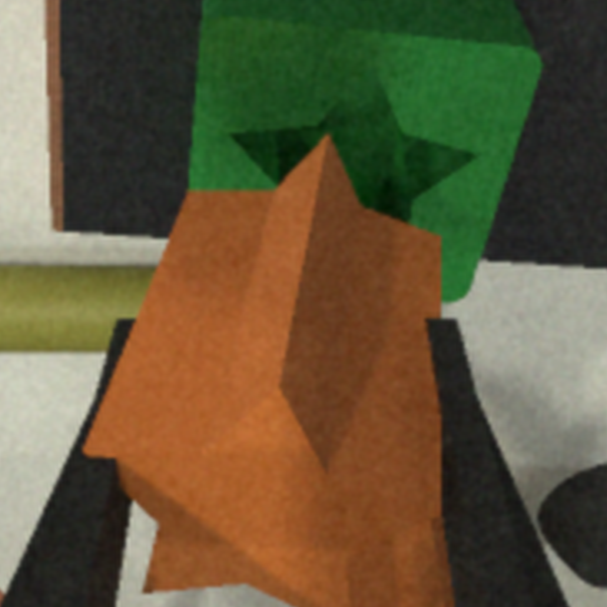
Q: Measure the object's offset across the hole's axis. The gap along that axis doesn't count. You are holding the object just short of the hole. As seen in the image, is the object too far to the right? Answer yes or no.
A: No
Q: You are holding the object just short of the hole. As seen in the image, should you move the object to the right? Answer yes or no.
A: Yes
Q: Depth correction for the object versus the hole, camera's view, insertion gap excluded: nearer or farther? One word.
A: farther
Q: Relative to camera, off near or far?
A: Near
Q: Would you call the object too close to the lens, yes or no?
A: Yes
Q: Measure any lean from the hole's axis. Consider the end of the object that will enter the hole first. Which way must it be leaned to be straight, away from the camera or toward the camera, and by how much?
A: Toward the camera, 7°
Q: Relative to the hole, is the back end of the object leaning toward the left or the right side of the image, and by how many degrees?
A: Toward the left side, 9 degrees
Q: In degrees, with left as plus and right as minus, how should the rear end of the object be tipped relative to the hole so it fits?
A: -9°
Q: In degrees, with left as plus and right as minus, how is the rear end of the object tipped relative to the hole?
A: +9°
